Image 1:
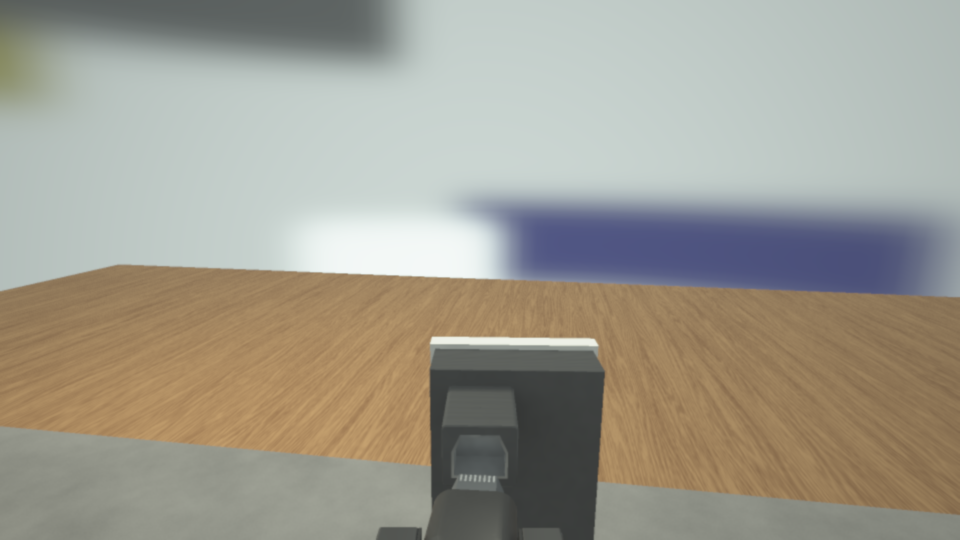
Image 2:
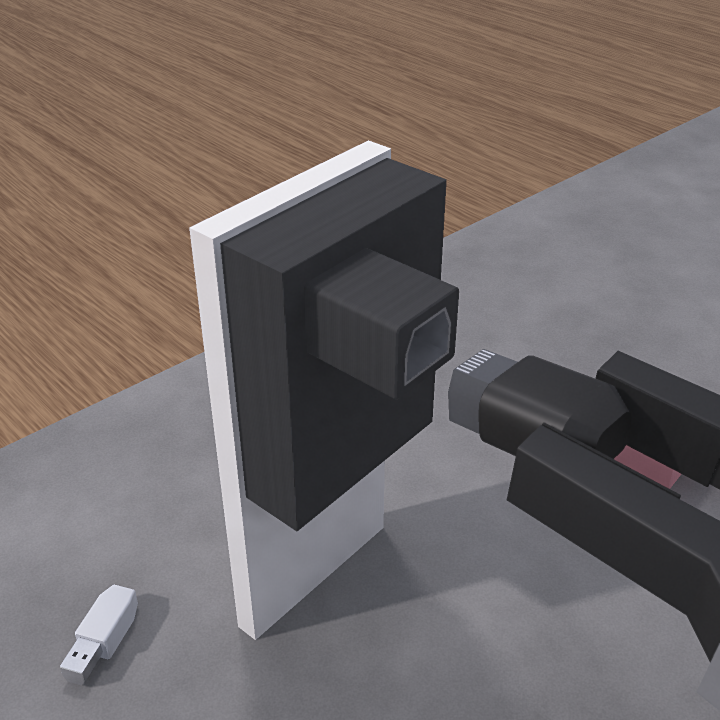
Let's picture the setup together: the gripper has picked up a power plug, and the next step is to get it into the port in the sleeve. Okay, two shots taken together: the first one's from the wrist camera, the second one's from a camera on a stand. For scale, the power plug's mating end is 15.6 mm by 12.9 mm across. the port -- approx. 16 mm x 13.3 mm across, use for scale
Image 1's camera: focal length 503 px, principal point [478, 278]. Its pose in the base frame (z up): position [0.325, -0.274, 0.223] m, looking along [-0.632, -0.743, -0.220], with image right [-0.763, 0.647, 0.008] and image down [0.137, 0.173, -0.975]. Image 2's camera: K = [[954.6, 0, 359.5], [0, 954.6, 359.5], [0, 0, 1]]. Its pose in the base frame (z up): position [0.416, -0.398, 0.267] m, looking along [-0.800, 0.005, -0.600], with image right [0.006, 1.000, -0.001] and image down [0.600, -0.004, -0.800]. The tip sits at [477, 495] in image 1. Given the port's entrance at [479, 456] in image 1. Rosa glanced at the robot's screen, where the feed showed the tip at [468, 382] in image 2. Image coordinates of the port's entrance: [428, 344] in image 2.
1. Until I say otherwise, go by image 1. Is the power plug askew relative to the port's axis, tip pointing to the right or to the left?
Right

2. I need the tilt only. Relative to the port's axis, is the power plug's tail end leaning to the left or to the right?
Left

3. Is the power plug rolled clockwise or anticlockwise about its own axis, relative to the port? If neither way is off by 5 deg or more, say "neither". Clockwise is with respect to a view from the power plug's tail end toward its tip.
neither

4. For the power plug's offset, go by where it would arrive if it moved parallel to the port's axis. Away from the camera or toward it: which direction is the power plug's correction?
Toward the camera.

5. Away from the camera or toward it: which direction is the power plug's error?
Away from the camera.

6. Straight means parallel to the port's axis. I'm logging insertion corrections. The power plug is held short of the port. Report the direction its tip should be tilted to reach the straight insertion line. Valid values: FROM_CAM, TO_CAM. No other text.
TO_CAM

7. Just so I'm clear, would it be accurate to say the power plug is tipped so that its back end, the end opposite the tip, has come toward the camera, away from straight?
Yes

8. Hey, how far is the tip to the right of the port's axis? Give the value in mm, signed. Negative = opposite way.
0

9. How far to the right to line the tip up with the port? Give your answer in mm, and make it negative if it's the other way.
0
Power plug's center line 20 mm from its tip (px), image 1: [472, 537]
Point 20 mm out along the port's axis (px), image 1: [478, 498]
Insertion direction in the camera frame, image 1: [0.02, -0.22, 0.98]
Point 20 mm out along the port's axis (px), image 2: [498, 378]
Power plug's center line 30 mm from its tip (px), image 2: [580, 427]
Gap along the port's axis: 12 mm
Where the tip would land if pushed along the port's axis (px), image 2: [426, 361]
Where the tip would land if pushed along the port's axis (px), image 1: [478, 470]
